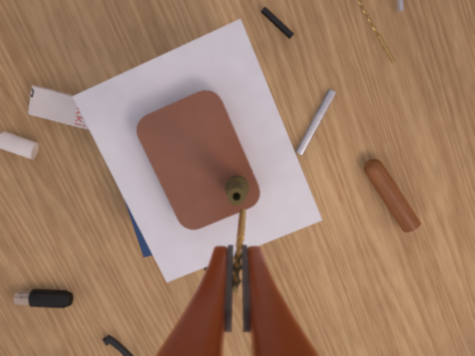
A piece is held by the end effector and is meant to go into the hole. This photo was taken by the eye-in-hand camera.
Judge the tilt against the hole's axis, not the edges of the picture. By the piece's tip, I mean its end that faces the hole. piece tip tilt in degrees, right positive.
2
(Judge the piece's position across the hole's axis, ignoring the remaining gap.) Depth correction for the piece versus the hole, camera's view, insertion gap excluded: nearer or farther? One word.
nearer
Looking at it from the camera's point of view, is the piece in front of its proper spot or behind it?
behind
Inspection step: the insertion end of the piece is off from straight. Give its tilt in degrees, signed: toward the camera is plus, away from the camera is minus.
8°
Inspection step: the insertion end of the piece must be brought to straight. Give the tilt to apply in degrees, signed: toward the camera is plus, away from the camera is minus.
-8°
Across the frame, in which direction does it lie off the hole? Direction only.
right
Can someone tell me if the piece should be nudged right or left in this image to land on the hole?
It should be nudged left.
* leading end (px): (243, 211)
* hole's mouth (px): (236, 196)
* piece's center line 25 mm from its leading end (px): (240, 236)
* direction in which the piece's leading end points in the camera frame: [0.05, -0.33, 0.94]
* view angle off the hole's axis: 15 degrees
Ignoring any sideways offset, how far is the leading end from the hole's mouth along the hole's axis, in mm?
Unclear from nearly end-on: about 1 to 21 mm. A side view would help.
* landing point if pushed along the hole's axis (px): (243, 205)
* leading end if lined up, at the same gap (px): (236, 202)
